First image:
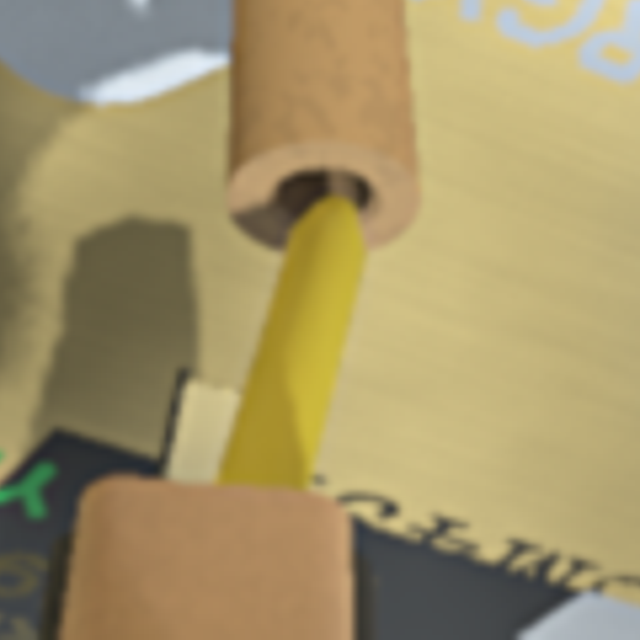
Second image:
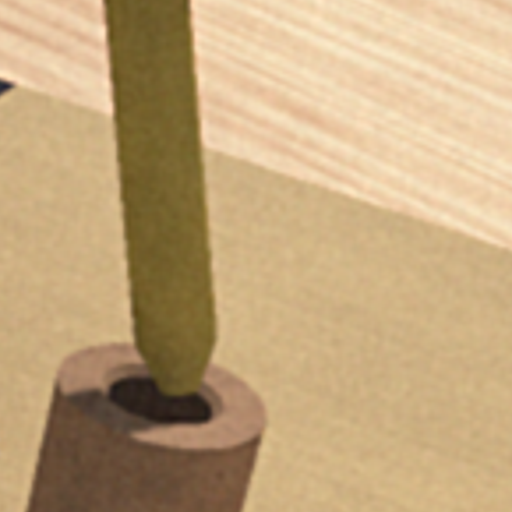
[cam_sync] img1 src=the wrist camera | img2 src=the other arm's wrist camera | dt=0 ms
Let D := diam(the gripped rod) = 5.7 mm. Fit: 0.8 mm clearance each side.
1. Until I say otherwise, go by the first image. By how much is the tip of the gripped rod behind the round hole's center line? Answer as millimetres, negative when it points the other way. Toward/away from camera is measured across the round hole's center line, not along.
0.1
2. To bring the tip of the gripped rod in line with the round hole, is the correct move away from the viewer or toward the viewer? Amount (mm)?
0.1 mm toward
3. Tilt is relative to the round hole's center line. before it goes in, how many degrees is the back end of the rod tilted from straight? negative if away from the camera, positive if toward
+13°
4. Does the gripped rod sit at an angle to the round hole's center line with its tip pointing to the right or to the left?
Right
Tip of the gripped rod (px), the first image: [338, 210]
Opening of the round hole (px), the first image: [323, 202]
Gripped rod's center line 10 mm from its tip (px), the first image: [306, 326]
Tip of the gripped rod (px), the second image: [180, 388]
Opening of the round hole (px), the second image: [161, 394]
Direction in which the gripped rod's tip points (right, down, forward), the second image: [0.11, 0.95, 0.29]
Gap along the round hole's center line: 0.6 mm
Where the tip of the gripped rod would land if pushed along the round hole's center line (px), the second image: [178, 396]
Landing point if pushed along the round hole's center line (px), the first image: [338, 202]
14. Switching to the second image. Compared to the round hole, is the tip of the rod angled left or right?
Right.
